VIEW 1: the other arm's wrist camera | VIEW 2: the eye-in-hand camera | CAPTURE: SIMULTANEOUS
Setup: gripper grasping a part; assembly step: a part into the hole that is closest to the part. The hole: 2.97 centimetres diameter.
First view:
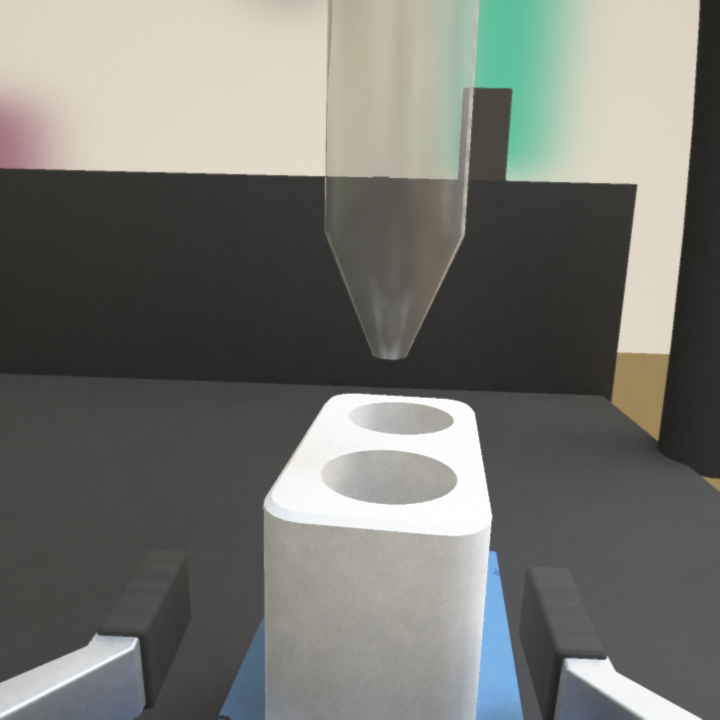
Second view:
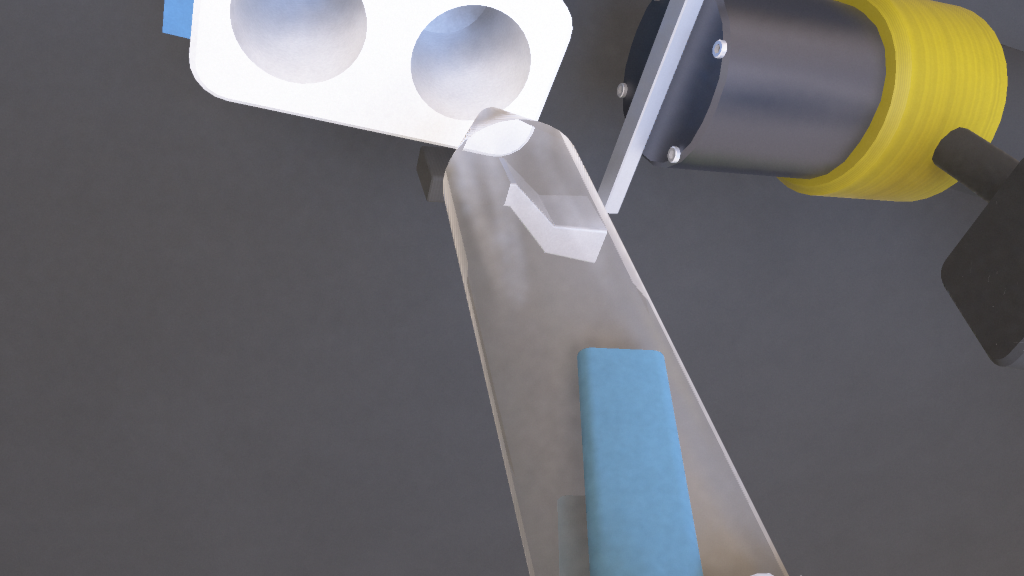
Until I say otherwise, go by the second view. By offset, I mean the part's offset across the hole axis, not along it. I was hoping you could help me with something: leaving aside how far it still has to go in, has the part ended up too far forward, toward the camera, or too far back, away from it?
back
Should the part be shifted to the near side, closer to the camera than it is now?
Yes
